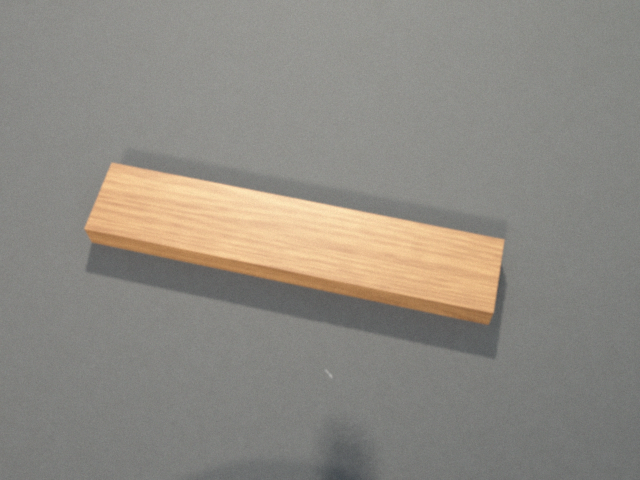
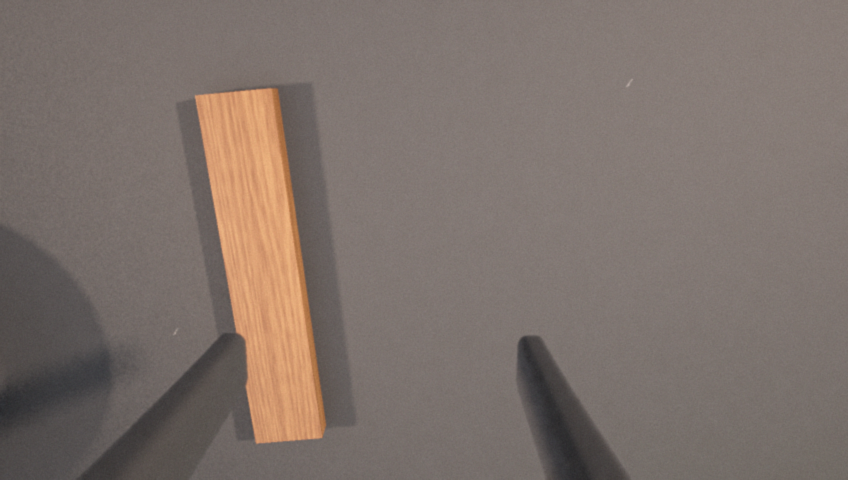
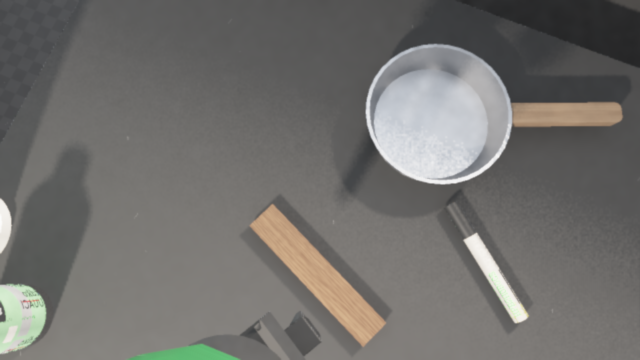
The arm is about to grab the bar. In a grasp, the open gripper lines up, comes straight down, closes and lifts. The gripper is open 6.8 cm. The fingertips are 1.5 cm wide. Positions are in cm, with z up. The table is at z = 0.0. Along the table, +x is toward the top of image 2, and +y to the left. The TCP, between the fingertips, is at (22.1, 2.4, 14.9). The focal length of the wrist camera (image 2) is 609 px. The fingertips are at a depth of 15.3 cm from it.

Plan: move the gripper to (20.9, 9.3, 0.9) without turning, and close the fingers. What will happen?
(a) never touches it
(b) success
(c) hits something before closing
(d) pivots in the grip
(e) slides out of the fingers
b

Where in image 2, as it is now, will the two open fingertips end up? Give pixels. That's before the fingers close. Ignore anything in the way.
(188, 258) and (330, 260)

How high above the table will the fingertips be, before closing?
0.9 cm

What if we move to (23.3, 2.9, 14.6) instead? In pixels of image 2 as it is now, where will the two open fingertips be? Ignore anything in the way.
(230, 307) and (500, 310)

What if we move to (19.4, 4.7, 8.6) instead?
(240, 352) and (427, 353)

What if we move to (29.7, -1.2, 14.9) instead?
(389, 42) and (695, 45)

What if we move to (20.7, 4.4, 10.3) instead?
(229, 339) and (435, 341)
